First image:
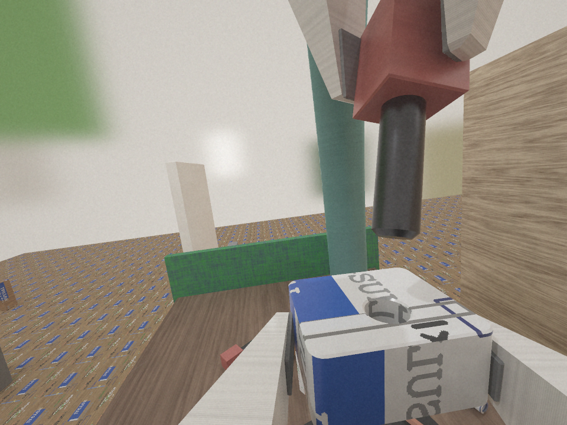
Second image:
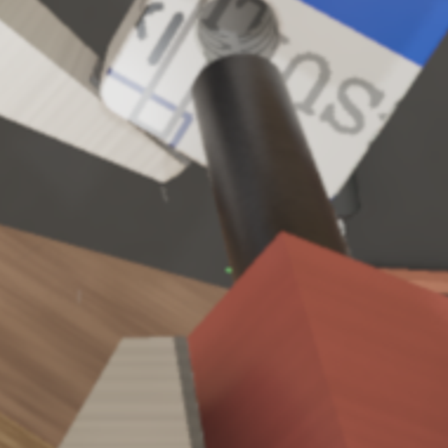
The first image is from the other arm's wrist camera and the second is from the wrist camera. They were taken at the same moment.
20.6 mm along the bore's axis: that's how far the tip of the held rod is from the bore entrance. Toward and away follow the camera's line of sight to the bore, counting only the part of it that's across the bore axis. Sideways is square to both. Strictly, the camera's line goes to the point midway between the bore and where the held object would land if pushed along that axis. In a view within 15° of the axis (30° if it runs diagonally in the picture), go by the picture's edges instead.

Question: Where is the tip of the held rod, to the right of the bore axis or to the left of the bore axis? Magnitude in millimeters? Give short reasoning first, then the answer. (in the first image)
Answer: Tip at (394, 237), bore at (386, 308)
Gap along the axis ≈ 20.6 mm
Pushed straight in, it lands at (394, 310)
Its miss has a component of 7.7 px right
Scale that way ≈ 4.06 px/mm
Offset = 7.7 / 4.06 = 1.9 mm
=> Right, 1.9 mm
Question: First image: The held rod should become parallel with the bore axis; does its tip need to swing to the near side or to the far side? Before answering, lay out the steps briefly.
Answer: If it were straight, the held rod would be seen about 73° from end-on
It's seen about 95° from end-on
Its back end leans 95 - 73 = 22° to the far side, so its tip points to the near side
=> Far side
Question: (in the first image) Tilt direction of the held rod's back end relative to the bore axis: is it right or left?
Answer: Right
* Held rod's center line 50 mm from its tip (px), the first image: (405, 64)
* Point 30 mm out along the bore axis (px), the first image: (386, 201)
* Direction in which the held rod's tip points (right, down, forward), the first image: [-0.13, 0.98, -0.14]
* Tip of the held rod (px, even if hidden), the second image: (235, 82)
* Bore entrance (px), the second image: (238, 30)
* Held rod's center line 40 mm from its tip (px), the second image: (322, 372)
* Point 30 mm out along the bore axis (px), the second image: (256, 101)
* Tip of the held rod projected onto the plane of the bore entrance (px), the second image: (226, 36)
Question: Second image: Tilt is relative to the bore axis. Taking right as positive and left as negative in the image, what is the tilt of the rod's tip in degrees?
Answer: -3°
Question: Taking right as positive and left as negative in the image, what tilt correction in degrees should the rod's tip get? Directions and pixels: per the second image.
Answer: 3°
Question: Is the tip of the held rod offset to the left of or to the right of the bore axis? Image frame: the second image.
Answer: Left
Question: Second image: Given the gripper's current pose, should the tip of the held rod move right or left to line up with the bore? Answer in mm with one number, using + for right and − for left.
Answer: 1.8
